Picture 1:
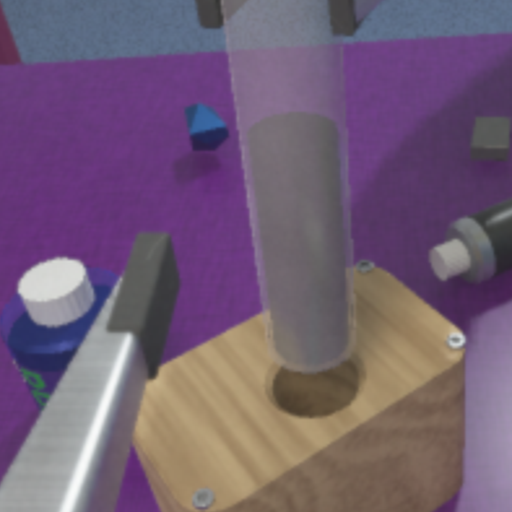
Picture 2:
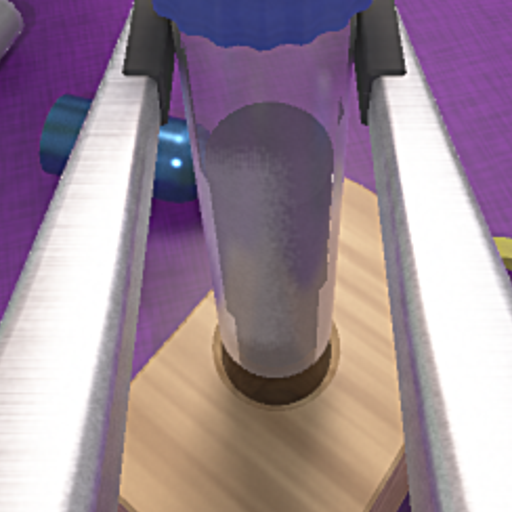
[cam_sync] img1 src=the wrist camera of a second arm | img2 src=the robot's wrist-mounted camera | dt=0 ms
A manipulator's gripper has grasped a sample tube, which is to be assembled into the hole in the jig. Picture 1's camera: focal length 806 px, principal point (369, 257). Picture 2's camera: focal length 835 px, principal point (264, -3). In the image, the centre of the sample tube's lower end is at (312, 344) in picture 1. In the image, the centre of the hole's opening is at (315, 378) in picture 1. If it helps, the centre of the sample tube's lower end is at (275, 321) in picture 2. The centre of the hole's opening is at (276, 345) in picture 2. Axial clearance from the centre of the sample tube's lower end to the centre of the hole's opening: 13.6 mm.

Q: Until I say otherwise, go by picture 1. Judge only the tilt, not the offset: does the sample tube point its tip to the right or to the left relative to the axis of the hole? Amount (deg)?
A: left, 3°
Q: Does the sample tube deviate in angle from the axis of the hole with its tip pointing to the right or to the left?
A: left
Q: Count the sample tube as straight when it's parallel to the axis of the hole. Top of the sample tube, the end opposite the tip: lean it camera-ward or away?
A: Camera-ward
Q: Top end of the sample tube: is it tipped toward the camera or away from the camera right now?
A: away
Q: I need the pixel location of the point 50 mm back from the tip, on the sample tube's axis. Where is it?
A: (298, 195)
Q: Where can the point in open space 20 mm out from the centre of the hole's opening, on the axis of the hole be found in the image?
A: (307, 330)
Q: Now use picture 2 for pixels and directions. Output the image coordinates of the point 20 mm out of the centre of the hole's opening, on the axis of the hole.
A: (277, 302)
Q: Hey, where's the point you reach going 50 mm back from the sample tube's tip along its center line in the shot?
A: (271, 208)
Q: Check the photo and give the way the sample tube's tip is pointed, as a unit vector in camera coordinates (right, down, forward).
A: [0.03, 0.69, 0.72]
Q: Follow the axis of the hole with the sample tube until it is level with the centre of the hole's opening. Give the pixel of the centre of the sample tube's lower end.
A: (275, 349)
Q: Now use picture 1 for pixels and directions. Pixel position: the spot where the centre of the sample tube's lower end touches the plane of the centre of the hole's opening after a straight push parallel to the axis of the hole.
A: (317, 376)
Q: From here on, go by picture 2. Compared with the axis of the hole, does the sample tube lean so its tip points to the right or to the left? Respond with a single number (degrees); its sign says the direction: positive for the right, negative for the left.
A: 1
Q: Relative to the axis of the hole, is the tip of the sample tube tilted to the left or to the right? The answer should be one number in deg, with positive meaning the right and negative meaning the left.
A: 1
